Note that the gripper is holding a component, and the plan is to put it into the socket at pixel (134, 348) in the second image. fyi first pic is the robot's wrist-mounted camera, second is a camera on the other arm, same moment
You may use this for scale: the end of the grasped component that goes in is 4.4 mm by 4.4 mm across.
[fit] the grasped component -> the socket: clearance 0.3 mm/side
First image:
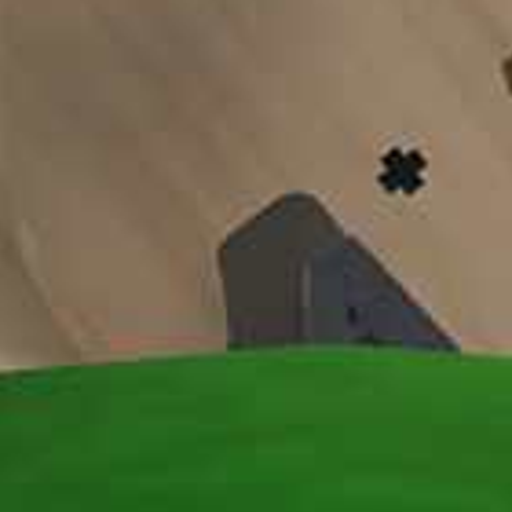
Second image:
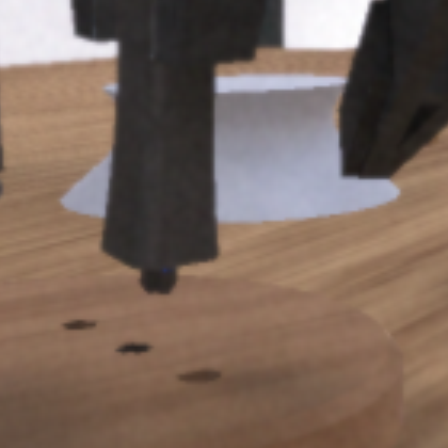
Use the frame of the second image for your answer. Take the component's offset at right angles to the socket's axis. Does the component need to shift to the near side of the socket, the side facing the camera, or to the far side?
far
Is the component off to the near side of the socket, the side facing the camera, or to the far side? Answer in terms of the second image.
near
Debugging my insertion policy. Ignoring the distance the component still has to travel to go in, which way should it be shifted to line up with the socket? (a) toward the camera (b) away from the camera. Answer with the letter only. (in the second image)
b
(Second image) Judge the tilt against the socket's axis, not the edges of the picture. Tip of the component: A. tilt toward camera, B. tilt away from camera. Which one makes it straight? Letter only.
A
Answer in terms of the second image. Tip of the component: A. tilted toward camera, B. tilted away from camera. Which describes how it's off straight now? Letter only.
B
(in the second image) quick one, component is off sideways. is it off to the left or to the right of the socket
to the right
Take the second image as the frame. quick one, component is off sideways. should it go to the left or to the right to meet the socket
to the left
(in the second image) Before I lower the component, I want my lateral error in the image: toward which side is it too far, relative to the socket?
The right.
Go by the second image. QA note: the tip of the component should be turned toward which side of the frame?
Right
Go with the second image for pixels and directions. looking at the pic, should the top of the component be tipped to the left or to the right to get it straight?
left
